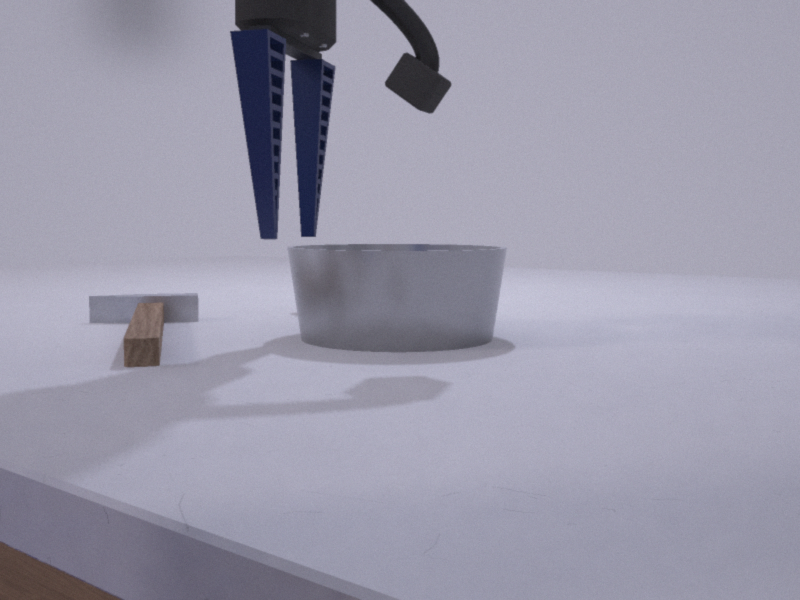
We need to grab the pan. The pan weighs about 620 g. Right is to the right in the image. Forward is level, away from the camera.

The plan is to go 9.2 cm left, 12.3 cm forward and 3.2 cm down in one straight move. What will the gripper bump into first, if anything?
Nothing
